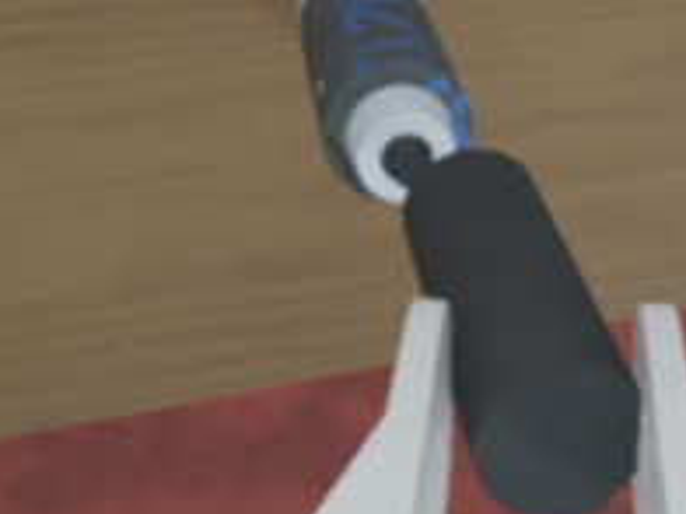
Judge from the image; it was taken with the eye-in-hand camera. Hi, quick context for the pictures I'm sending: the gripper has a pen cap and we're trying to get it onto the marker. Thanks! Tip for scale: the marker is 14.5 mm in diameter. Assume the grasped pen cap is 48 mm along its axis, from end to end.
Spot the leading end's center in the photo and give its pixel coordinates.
(470,209)
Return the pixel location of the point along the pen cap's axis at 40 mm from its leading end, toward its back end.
(544,396)
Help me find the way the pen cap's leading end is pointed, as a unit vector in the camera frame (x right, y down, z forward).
[-0.22, -0.45, 0.86]
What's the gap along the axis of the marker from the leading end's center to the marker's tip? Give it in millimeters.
7.1 mm
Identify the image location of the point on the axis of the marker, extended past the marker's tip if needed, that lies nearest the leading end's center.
(421,200)
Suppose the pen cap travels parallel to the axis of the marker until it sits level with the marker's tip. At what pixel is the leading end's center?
(460,184)
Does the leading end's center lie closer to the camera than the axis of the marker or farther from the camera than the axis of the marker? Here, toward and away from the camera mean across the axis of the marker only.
Farther
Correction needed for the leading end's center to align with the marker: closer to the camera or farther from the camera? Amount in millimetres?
Closer, 3.7 mm
